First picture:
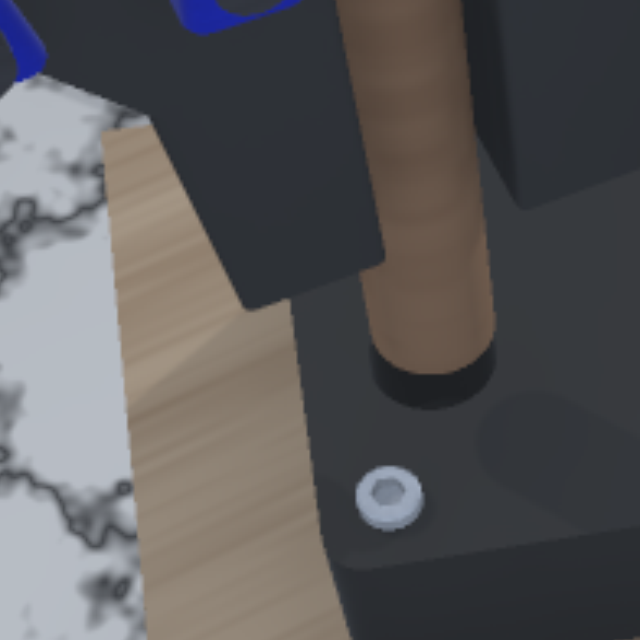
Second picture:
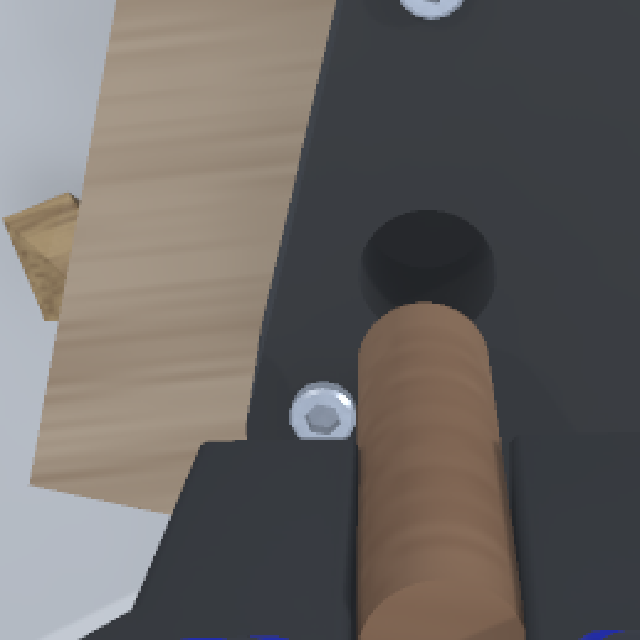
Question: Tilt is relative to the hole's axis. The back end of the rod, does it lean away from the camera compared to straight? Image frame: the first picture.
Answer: Yes
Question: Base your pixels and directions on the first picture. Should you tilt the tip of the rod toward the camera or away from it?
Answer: away
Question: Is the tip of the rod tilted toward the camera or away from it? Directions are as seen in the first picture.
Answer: toward
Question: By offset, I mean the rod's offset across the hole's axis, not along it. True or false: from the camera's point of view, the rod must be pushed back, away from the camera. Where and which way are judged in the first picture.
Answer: True
